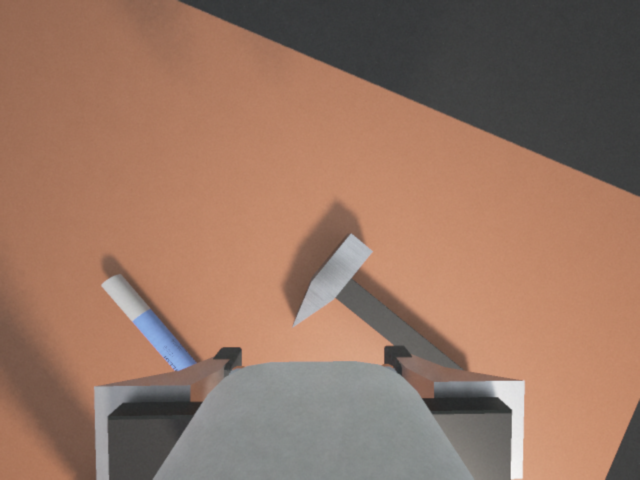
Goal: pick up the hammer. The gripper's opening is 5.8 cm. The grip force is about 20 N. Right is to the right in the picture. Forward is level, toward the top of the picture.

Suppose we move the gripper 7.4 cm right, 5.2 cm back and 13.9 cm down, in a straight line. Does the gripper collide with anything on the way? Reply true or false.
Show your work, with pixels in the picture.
Path of the gripper's tip: (313, 356) to (392, 342)
Height above the table: 13.7 cm to -0.2 cm
After 14.3 cm, a finger hits the hammer at (430, 347).
Answer: true

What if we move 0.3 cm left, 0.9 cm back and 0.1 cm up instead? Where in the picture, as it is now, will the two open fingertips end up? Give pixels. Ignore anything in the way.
(235, 380) and (377, 378)

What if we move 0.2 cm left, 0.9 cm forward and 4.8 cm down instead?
(261, 304) and (359, 303)

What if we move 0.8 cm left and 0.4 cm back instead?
(222, 368) and (364, 366)

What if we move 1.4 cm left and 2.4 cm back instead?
(208, 415) and (349, 413)

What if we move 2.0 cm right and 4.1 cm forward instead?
(292, 258) and (433, 257)

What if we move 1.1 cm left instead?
(214, 357) and (356, 356)

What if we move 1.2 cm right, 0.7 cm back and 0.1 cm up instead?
(272, 376) and (414, 374)

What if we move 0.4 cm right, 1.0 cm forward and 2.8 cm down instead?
(265, 312) and (378, 311)
